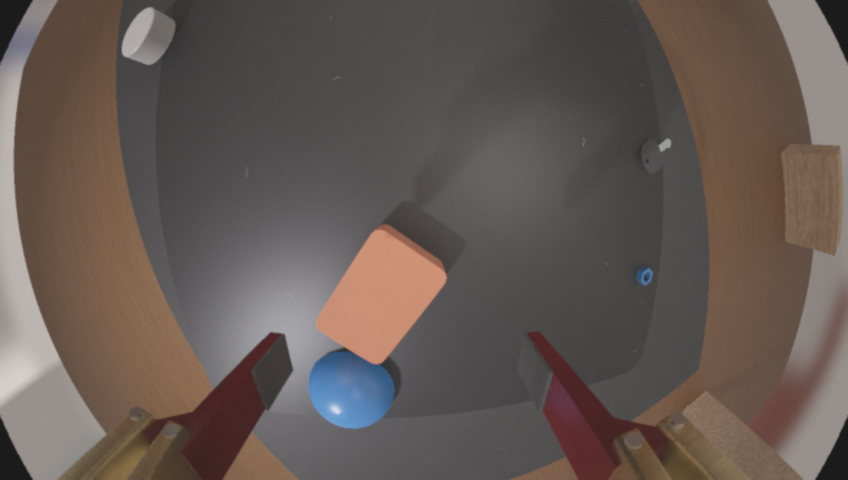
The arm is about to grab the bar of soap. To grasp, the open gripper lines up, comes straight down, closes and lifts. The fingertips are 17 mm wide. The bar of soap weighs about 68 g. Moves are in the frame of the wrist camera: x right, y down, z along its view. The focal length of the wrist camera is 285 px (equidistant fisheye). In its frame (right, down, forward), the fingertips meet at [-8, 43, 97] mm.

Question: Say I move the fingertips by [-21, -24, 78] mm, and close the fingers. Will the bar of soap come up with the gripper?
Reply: Yes

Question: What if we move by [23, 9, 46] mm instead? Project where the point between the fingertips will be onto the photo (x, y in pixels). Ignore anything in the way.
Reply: [453, 339]

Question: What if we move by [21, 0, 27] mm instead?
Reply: [452, 334]

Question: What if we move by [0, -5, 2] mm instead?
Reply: [402, 344]

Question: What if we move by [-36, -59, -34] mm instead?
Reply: [252, 174]
